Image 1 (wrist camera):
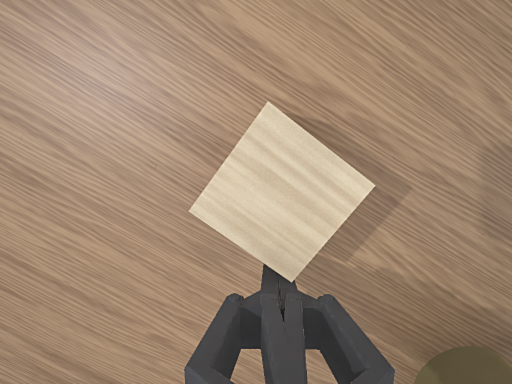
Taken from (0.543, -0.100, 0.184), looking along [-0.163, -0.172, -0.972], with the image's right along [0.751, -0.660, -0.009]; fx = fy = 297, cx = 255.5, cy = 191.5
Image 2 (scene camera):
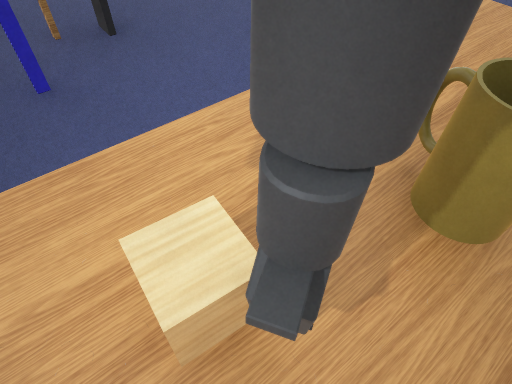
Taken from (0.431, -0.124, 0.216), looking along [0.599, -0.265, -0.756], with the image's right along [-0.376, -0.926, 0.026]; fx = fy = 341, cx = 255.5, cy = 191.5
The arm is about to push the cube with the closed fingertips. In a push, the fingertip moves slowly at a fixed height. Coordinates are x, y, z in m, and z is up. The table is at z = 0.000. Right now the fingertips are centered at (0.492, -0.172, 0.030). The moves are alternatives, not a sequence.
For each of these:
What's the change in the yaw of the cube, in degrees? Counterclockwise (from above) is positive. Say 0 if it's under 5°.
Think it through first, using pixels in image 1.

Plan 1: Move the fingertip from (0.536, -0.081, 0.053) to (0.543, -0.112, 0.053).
Center of mass: (276, 184)
Path: (217, 96) to (277, 142)
Looking along the push, its line passes 0.018 m left of the center of mass.
Pushing on the left turns it clockwise.
Answer: -21

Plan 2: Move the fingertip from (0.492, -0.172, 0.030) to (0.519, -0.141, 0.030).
Center of mass: (276, 184)
Path: (275, 277) to (276, 208)
The line of the push goes through the center of mass.
The fingertip meets that side 37° from head-on, so it slides along it, and the force ends up right of the center of mass.
That turns it counterclockwise.
Answer: 10

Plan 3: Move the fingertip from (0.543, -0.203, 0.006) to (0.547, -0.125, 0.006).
Center of mass: (276, 184)
Path: (364, 243) to (291, 148)
Looking along the push, its line passes 0.019 m right of the center of mass.
Pushing on the right turns it counterclockwise.
Answer: 31

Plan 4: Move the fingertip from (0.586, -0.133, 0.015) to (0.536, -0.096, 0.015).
Center of mass: (276, 184)
Path: (358, 112) to (245, 122)
Looking along the push, its line passes 0.034 m right of the center of mass.
Pushing on the right turns it counterclockwise.
Answer: 35

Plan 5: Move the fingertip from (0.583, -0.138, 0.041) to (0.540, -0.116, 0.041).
Center of mass: (276, 184)
Path: (376, 125) to (275, 149)
Looking along the push, its line passes 0.019 m right of the center of mass.
Pushing on the right turns it counterclockwise.
Answer: 29
